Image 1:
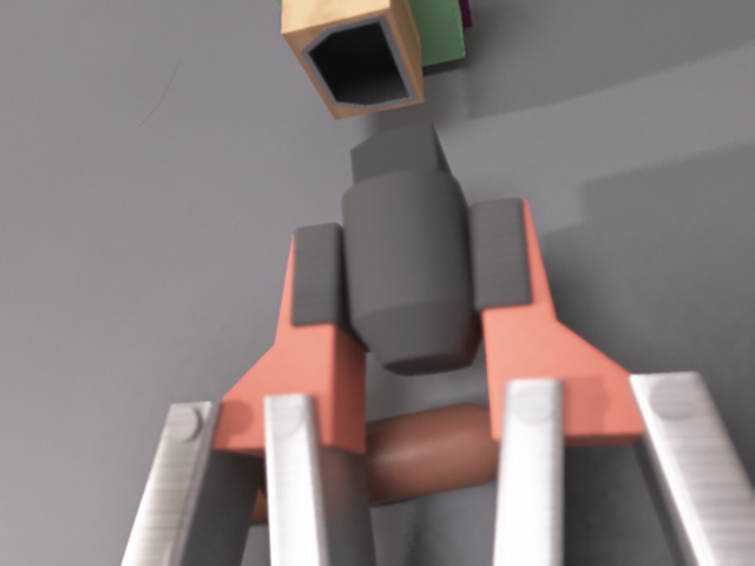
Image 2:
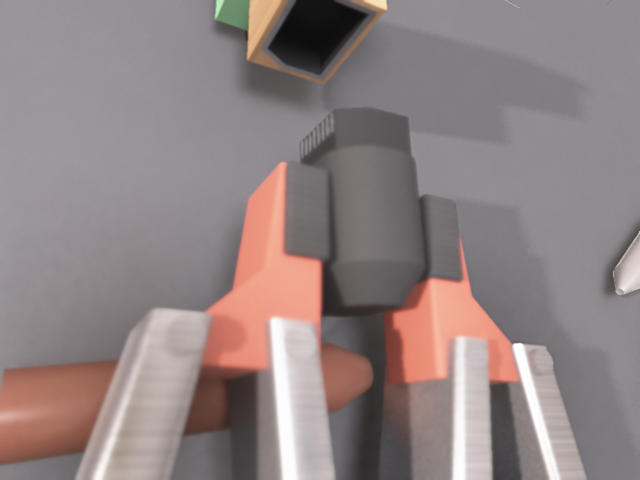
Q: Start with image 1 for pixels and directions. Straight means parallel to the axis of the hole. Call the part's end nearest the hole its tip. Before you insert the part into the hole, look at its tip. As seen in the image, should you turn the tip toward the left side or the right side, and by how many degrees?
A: The right side, 4 degrees
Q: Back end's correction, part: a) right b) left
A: b
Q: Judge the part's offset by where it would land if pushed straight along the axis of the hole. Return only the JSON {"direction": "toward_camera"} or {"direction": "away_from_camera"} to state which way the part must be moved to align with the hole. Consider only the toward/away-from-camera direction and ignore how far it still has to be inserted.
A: {"direction": "away_from_camera"}
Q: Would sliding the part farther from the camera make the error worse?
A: No
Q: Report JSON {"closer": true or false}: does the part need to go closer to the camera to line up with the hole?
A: {"closer": false}
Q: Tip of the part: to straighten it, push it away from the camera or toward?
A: Away
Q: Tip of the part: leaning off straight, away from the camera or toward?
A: Toward
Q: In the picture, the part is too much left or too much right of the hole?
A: Too much right
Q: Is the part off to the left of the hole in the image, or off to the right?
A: It's off to the right.
